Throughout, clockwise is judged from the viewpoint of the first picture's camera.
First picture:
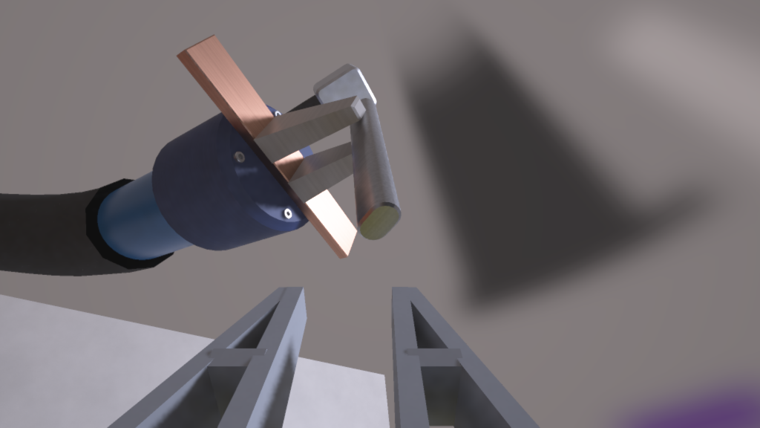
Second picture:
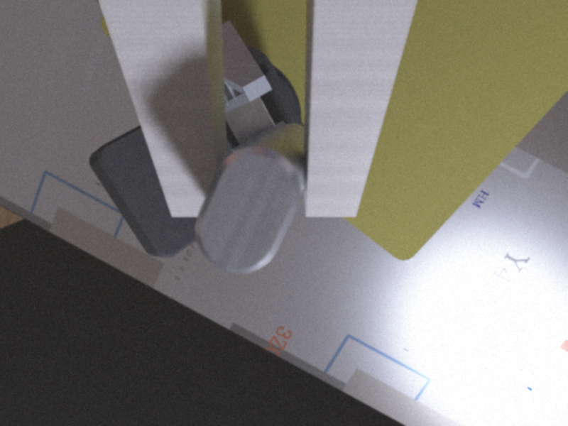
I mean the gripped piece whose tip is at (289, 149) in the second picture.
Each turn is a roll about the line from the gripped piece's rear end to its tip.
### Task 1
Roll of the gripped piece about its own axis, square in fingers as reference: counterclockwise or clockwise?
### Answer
Counterclockwise
